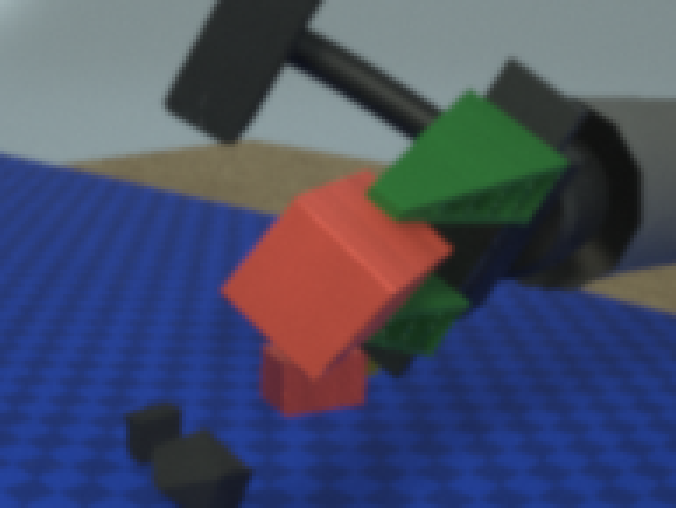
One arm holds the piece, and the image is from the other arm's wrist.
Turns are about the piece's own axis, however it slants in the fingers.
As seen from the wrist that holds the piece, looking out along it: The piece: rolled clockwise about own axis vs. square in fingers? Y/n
no
